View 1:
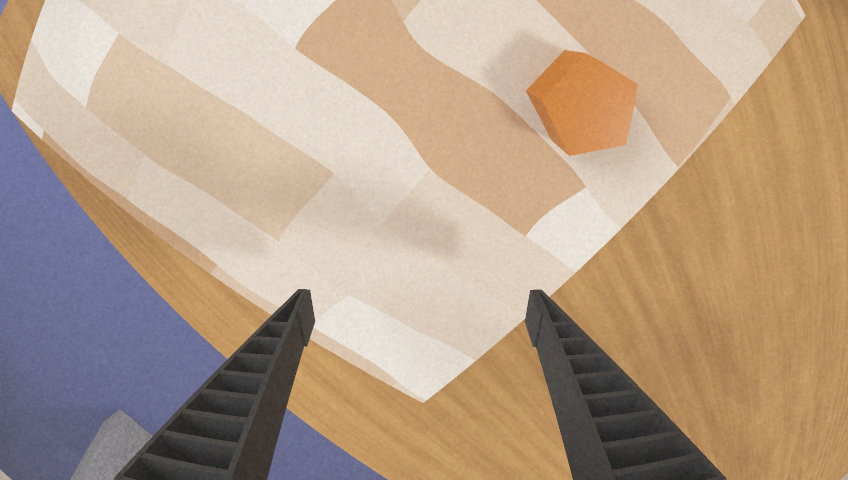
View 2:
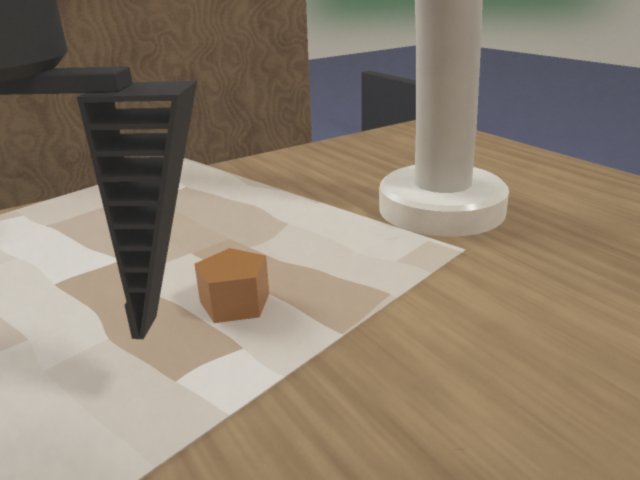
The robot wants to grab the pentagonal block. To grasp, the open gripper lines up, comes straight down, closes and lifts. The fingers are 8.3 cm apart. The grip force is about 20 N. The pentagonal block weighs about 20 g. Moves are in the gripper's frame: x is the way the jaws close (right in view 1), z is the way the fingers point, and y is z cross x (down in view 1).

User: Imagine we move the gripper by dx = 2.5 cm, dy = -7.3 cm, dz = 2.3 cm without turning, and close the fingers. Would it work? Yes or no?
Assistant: No
